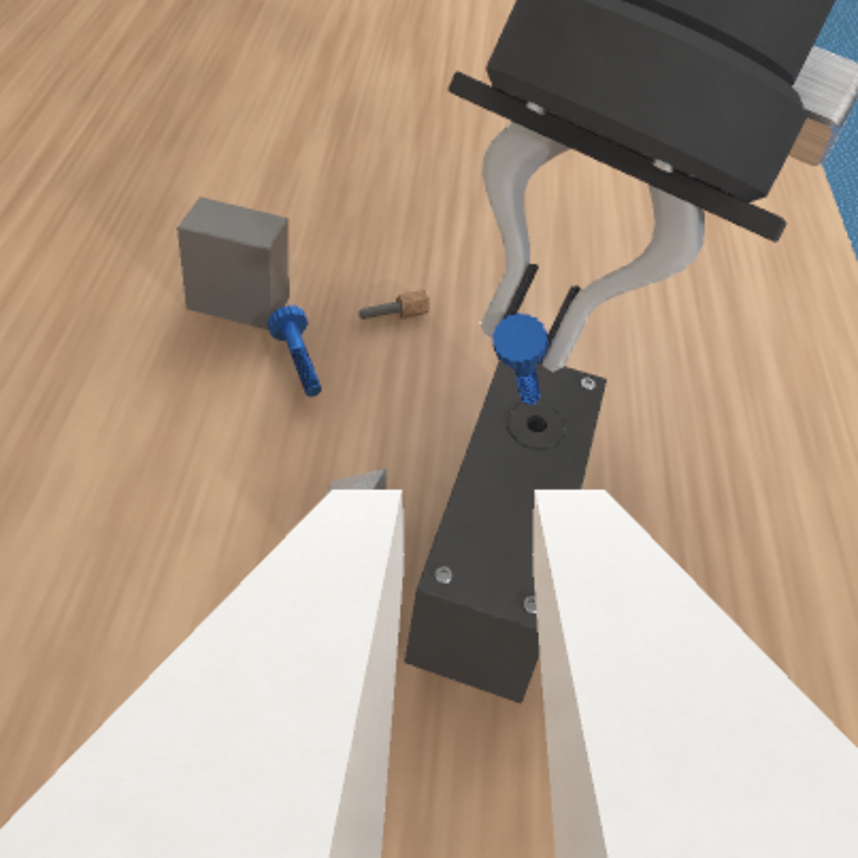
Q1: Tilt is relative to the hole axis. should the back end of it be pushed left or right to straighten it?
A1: right
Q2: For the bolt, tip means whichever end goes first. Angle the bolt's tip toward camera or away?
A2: toward
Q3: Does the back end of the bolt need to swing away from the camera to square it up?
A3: Yes
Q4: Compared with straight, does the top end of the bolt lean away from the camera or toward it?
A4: toward
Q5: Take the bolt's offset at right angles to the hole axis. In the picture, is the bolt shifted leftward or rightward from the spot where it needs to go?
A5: It's shifted leftward.
